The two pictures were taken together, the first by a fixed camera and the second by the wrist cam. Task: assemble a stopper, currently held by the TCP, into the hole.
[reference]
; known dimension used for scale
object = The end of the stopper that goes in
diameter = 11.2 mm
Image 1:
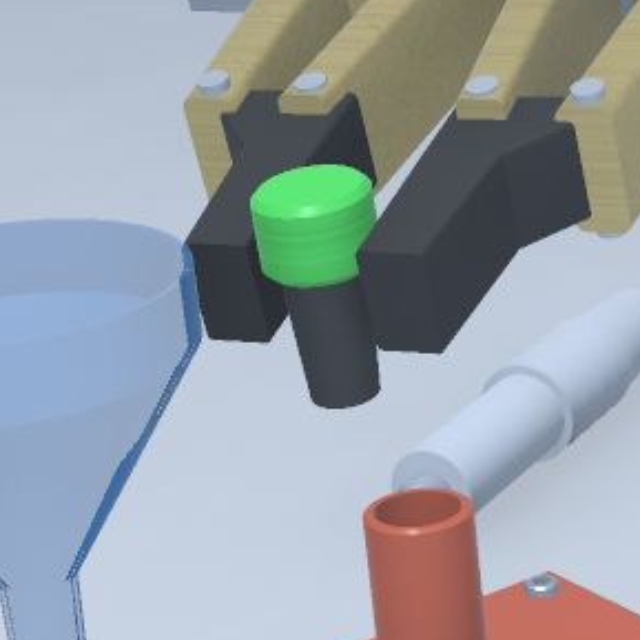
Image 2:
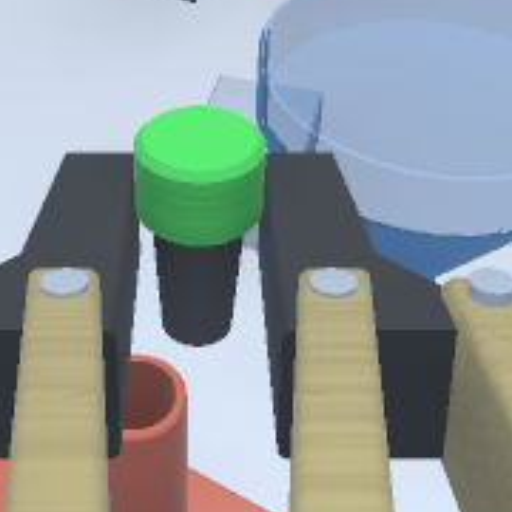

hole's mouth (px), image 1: [417, 508]
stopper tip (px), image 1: [345, 392]
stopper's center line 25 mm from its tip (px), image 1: [315, 218]
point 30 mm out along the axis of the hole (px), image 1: [395, 294]
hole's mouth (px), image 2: [134, 394]
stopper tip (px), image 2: [196, 321]
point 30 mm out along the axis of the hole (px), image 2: [126, 245]
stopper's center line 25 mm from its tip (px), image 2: [199, 167]
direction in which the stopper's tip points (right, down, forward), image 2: [-0.01, 0.84, 0.54]
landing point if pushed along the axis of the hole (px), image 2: [196, 395]
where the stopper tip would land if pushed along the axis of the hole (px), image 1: [358, 503]
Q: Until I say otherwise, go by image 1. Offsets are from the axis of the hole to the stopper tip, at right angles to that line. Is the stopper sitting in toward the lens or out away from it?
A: out
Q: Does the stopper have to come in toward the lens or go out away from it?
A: in
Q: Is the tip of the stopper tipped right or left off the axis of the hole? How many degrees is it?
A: right, 3 degrees
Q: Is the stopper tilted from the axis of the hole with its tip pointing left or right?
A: right
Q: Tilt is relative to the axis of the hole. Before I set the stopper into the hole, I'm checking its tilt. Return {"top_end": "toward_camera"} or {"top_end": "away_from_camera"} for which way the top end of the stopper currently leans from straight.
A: {"top_end": "toward_camera"}
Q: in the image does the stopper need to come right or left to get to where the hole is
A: right
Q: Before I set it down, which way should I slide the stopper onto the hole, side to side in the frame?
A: Right
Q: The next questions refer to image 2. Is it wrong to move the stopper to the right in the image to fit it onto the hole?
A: Yes
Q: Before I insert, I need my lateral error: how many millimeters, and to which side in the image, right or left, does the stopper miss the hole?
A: 8.8 mm, right
